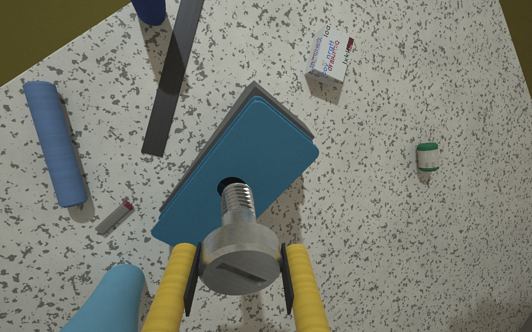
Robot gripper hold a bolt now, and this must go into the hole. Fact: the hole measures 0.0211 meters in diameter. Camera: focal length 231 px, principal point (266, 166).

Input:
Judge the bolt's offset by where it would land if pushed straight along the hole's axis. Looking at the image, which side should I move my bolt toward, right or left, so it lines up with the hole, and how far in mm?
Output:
Left, 3 mm
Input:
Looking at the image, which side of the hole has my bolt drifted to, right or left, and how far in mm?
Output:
Right, 3 mm
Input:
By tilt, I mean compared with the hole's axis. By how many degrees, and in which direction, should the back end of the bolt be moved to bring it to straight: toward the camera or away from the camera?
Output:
6°, toward the camera
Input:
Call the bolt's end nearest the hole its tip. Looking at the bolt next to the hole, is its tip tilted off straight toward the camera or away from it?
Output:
Its tip is tilted off toward the camera.
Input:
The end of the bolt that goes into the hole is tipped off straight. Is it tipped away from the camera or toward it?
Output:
toward
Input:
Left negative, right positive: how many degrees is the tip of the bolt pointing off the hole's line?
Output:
-5°
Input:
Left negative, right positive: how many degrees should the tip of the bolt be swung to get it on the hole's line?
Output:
5°
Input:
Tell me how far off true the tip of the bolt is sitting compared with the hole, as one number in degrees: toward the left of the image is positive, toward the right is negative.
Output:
5°
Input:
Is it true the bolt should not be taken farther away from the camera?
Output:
No
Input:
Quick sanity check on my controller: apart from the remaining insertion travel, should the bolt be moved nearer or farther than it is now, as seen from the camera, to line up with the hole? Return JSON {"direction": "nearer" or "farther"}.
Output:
{"direction": "farther"}
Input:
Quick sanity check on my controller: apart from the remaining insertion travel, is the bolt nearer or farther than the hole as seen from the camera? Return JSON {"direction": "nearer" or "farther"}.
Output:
{"direction": "nearer"}
